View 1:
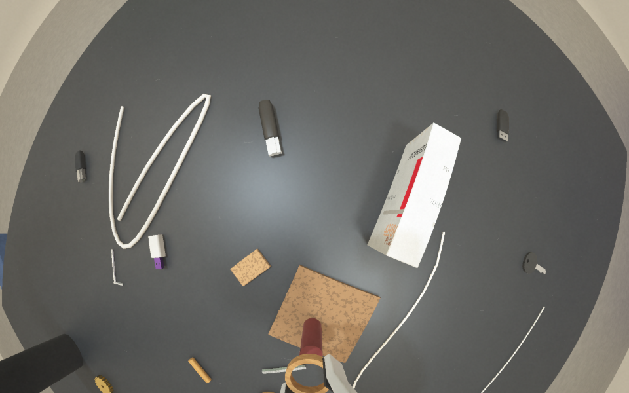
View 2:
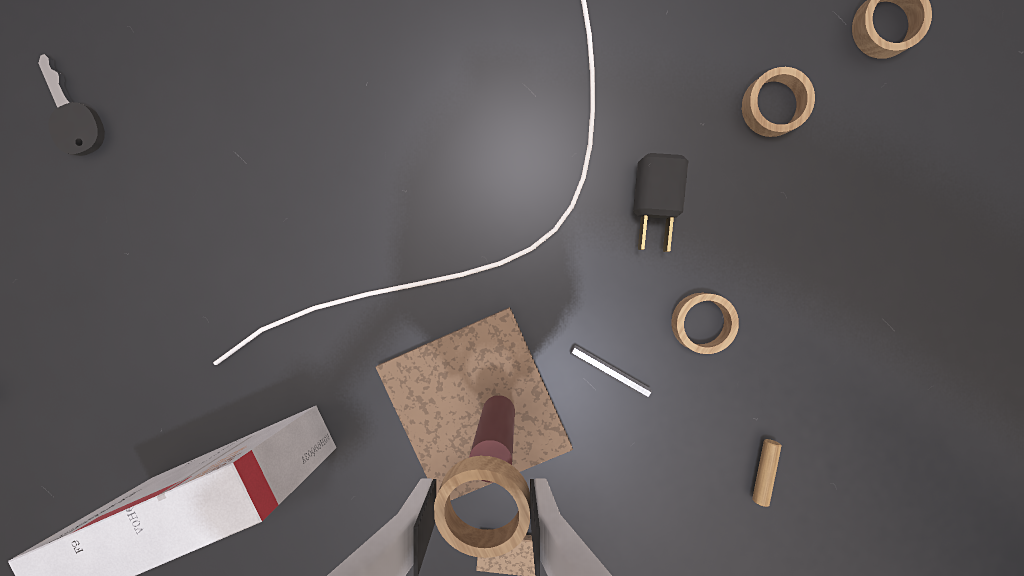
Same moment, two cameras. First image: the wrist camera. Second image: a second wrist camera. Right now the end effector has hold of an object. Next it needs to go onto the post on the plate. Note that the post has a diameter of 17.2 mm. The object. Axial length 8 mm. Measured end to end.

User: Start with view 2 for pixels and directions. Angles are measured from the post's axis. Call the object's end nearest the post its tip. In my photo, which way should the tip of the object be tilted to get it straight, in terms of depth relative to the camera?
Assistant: Away from the camera
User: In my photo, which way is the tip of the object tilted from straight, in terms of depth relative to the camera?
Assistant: Toward the camera
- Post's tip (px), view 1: (311, 355)
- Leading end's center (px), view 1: (309, 372)
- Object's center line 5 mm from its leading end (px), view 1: (309, 376)
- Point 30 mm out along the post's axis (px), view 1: (310, 377)
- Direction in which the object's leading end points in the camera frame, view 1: [0.03, 0.17, 0.98]
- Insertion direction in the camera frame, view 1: [0.01, 0.08, 1.00]
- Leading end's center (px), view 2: (485, 497)
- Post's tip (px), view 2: (490, 461)
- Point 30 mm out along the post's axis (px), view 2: (482, 506)
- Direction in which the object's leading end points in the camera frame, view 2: [0.08, -0.15, 0.99]
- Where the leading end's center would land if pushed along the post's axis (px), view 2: (490, 462)
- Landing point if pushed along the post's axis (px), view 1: (310, 354)
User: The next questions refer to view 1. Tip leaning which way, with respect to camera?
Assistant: Away from the camera.
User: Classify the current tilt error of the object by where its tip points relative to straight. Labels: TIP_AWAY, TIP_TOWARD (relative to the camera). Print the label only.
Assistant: TIP_AWAY
